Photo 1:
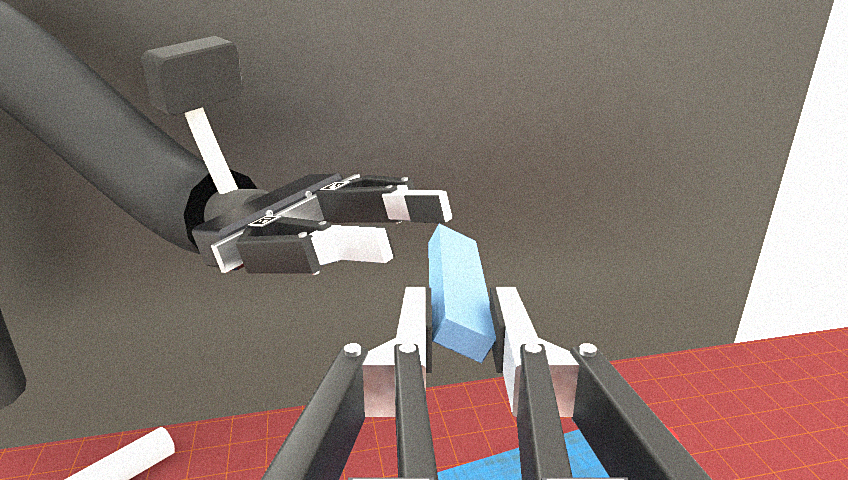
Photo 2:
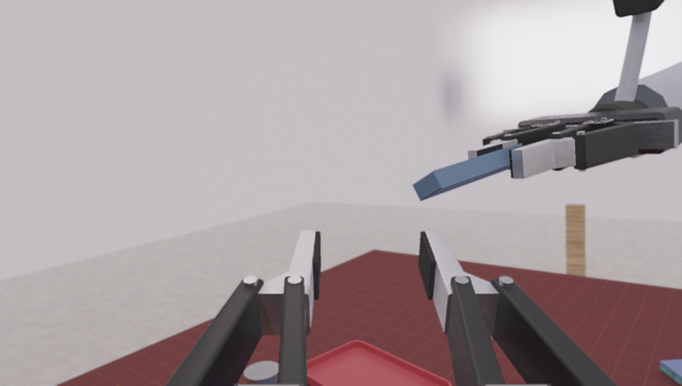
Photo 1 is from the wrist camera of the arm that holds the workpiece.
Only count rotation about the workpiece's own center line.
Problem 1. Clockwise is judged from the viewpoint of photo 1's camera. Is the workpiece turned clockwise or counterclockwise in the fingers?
clockwise
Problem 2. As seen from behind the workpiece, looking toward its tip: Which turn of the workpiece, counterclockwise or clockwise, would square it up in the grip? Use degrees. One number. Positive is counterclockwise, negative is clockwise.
26.9
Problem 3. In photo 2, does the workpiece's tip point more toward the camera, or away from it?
toward
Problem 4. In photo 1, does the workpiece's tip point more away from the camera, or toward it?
away
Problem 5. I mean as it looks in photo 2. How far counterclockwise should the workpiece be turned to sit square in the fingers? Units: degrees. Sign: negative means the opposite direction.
-26.9
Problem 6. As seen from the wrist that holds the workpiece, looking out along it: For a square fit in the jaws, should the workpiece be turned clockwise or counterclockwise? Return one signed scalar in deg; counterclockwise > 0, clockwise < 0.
26.9
